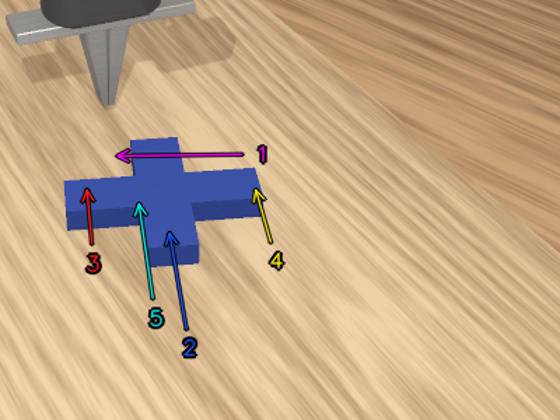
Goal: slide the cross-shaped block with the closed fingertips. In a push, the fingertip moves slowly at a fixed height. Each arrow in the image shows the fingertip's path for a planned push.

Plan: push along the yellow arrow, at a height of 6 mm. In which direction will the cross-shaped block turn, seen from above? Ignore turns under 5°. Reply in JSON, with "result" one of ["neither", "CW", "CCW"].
{"result": "CCW"}
